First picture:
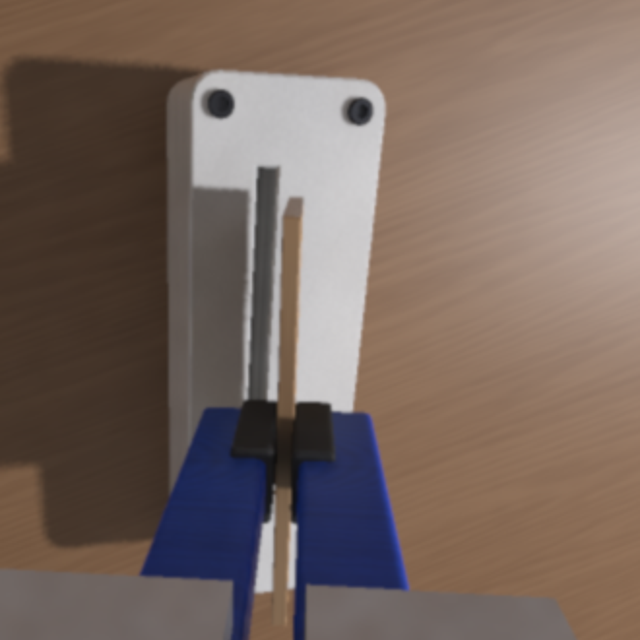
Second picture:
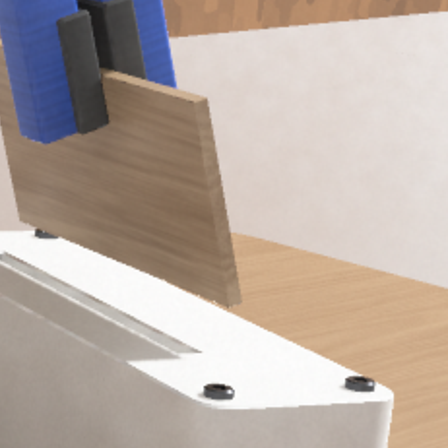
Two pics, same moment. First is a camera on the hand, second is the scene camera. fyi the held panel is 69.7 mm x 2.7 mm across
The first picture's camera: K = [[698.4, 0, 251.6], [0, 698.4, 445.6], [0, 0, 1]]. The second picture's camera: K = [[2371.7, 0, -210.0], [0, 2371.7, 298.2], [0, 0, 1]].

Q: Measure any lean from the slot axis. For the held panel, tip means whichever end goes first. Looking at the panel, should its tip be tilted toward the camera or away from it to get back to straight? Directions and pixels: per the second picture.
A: toward
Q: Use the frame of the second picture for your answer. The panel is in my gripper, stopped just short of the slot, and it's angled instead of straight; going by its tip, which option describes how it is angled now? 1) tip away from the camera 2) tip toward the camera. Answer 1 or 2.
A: 1
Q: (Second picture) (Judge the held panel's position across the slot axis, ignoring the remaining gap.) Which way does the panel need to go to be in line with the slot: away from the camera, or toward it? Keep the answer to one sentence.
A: It needs to go away from the camera.
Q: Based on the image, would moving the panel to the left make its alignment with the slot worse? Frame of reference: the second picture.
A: No
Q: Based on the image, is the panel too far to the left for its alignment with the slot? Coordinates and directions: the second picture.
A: No
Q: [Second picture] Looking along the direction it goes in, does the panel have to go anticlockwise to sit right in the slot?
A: No
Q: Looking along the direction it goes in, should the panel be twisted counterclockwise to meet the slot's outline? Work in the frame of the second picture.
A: No.
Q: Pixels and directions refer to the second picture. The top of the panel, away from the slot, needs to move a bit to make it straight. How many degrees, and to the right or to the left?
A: 16° to the right
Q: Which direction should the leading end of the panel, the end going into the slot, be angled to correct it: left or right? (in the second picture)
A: left
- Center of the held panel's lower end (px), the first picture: (290, 375)
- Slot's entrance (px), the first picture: (259, 347)
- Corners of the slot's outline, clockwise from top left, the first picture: (257, 167), (277, 167), (260, 493), (243, 494)
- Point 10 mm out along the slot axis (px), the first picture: (271, 361)
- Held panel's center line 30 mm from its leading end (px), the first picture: (285, 431)
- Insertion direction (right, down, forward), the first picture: [-0.24, -0.41, 0.88]
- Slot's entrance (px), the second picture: (84, 298)
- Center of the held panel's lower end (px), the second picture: (123, 259)
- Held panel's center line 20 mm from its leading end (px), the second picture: (103, 156)
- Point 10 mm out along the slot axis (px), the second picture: (90, 244)
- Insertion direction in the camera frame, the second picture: [-0.07, 0.97, 0.25]
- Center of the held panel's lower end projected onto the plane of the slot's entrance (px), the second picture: (118, 303)
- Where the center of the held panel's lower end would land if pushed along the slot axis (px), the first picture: (279, 363)
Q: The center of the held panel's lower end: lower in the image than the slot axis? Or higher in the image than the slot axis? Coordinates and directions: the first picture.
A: Lower
